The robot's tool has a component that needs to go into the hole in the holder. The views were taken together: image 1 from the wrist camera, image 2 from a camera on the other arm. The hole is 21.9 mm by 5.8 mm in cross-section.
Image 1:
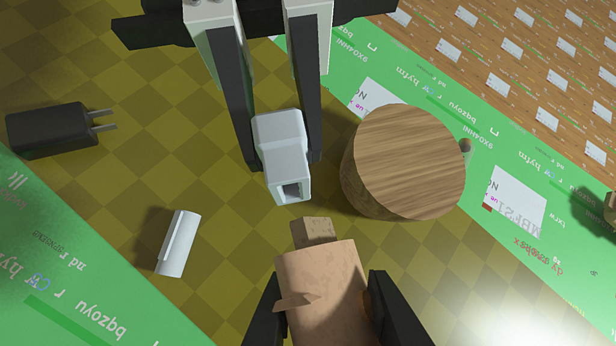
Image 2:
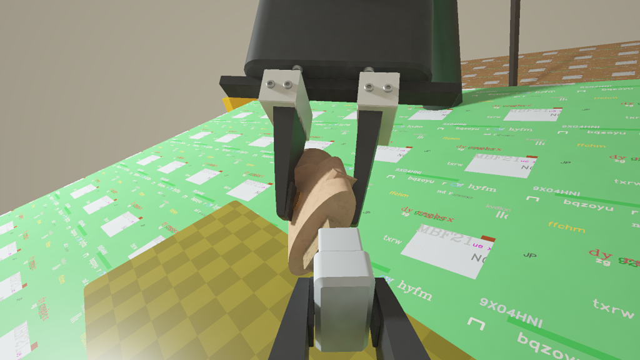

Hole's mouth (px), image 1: [291, 193]
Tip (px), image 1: [311, 219]
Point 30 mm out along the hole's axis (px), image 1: [308, 286]
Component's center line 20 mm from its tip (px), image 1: [327, 277]
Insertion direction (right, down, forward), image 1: [-0.19, -0.93, 0.31]
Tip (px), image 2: [322, 253]
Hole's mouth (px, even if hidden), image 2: [337, 260]
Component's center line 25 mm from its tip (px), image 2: [317, 215]
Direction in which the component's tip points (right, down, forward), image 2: [0.09, 0.49, -0.87]
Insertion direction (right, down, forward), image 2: [0.02, 0.50, -0.87]
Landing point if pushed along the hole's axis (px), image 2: [323, 271]
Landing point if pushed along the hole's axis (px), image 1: [306, 194]

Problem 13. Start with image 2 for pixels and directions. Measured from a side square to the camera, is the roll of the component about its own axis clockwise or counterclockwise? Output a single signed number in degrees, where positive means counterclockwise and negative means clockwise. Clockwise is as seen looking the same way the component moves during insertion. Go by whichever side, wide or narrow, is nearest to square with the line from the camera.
34.6

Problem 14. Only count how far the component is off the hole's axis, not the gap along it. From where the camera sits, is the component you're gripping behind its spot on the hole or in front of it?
Behind

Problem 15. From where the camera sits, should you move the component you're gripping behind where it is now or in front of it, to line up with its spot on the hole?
In front

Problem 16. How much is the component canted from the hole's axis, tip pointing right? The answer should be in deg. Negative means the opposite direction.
4.2

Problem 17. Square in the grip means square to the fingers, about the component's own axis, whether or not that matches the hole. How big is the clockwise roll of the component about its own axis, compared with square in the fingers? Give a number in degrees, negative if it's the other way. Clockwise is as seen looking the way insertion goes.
-28.4

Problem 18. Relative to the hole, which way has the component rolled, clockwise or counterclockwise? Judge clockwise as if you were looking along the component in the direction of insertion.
Counterclockwise
